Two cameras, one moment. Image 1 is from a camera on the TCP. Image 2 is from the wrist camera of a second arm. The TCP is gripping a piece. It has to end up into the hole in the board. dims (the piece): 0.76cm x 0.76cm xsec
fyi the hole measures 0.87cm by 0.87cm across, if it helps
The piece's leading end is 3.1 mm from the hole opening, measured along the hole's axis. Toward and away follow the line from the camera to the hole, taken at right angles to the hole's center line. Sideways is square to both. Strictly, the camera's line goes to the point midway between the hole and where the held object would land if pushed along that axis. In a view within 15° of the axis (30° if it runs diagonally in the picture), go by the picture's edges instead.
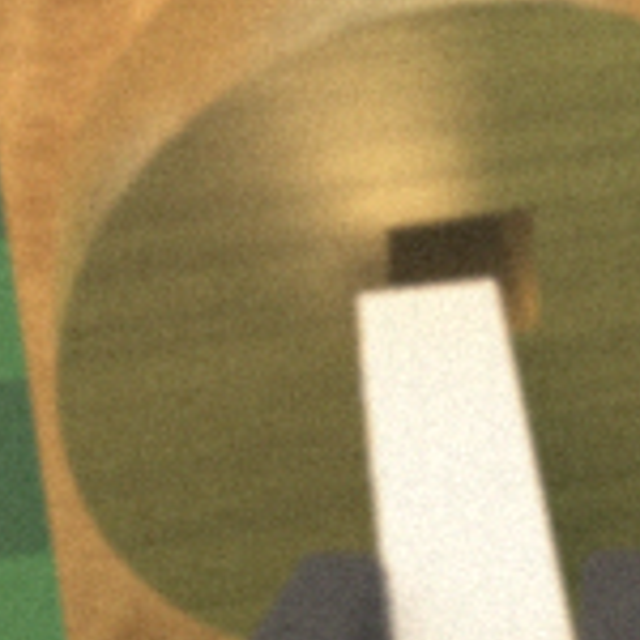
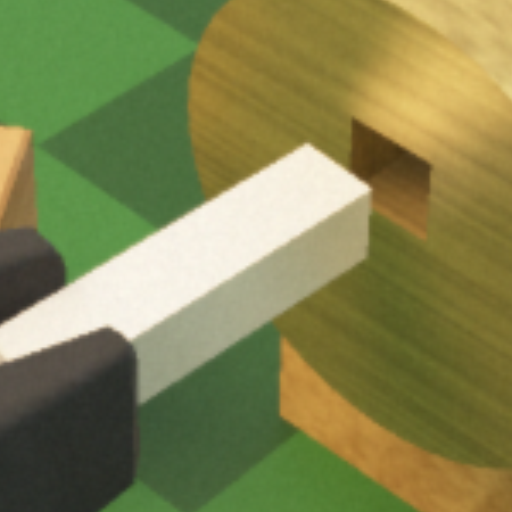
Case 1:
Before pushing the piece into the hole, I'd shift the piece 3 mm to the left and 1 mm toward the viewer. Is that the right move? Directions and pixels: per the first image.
Not yet. That move goes the wrong way. Tilt the piece's back end 4 deg to the right, pivoting on its leading end. Move the piece 3 mm to the right and 1 mm toward the viewer. Then guide it straight in.

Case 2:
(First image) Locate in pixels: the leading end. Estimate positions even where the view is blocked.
(428, 340)

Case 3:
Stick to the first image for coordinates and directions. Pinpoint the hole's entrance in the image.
(462, 278)

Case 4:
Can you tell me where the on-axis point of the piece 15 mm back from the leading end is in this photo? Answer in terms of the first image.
(455, 512)

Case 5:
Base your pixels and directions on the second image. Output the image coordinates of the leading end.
(340, 199)

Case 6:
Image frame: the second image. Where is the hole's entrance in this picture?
(389, 179)

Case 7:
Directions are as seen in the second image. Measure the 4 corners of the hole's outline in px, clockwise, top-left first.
(352, 116), (431, 163), (425, 241), (348, 194)

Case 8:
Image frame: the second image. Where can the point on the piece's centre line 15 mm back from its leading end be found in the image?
(203, 283)

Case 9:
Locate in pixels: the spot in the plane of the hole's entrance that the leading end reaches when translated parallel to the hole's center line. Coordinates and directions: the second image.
(365, 180)

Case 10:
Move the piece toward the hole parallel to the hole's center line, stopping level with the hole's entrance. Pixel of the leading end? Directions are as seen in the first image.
(419, 310)
